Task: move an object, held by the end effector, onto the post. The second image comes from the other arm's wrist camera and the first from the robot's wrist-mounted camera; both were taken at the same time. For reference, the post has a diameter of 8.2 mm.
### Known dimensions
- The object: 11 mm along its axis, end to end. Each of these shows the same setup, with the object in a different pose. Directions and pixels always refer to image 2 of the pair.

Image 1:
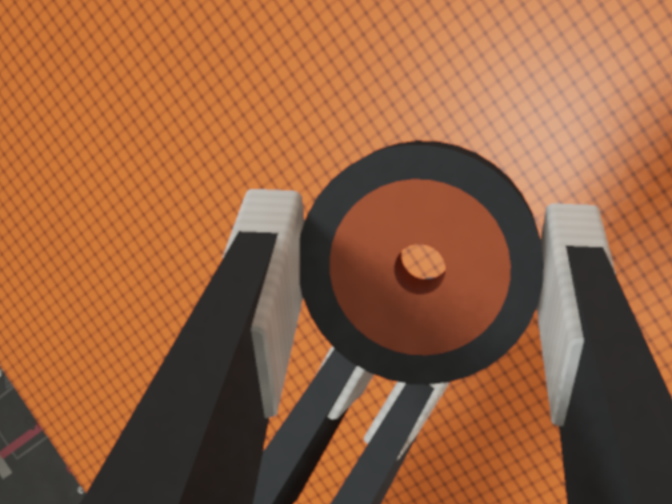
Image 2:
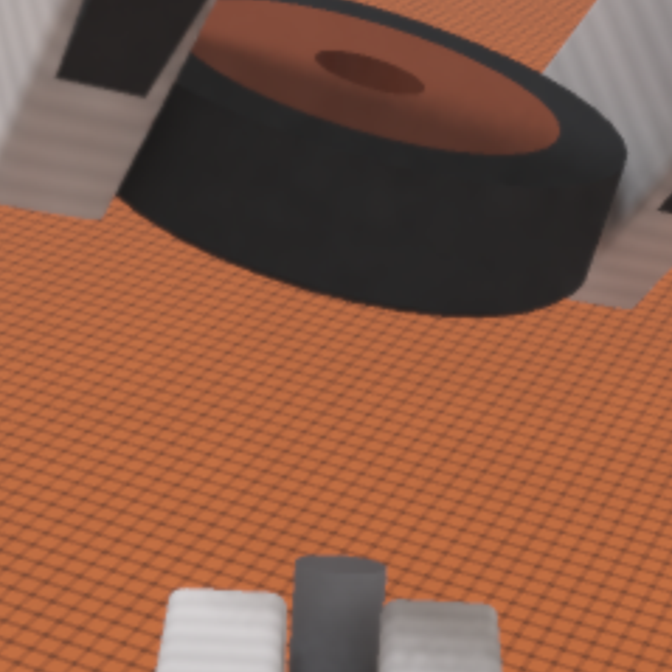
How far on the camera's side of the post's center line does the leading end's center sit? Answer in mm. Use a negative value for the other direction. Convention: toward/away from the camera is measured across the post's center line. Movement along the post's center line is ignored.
-3.9
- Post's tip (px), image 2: (341, 564)

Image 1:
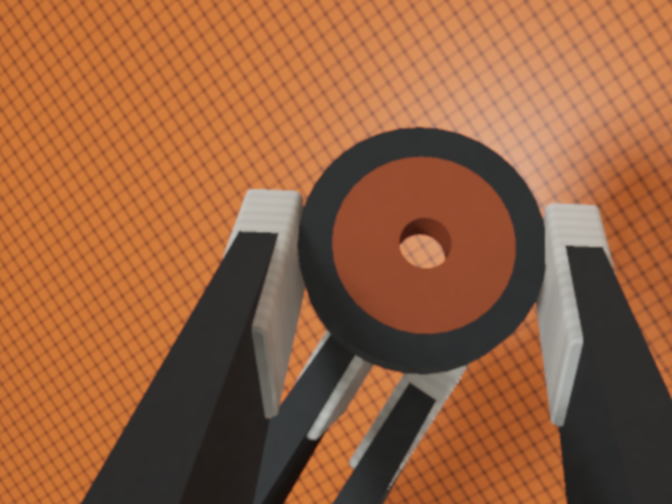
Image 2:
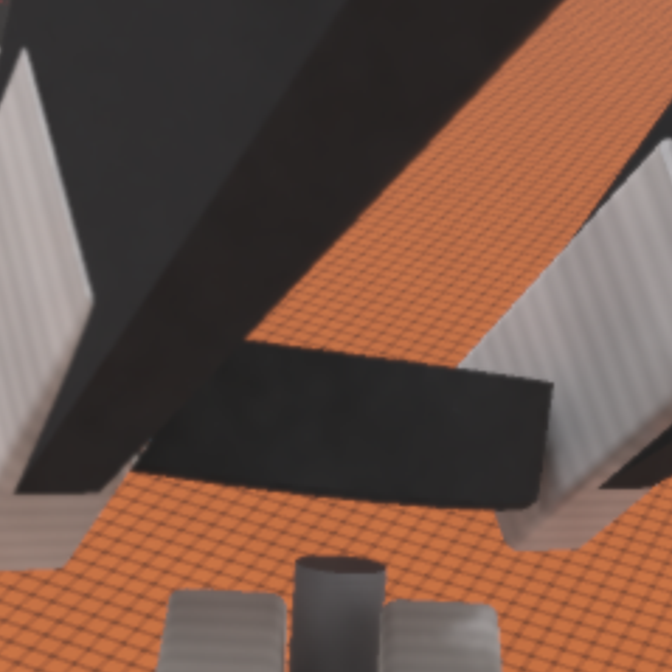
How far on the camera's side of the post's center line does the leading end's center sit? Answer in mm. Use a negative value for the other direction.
-2.2
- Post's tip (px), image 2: (341, 564)

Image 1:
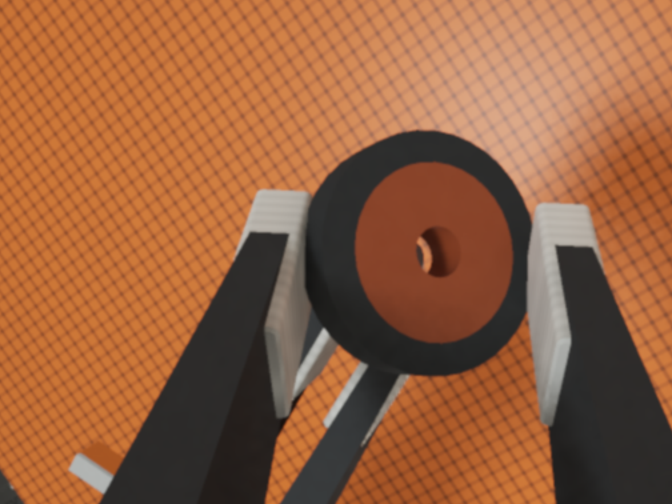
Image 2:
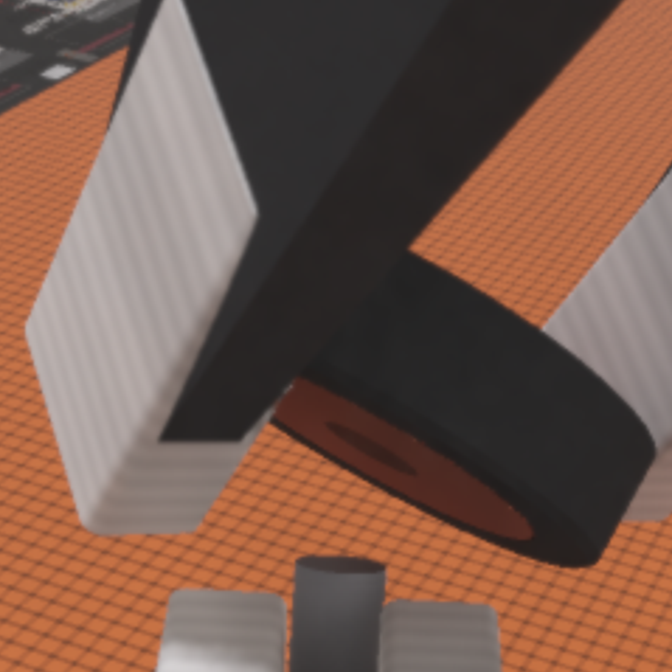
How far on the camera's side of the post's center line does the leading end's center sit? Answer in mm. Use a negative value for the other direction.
0.3
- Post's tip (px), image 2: (341, 564)
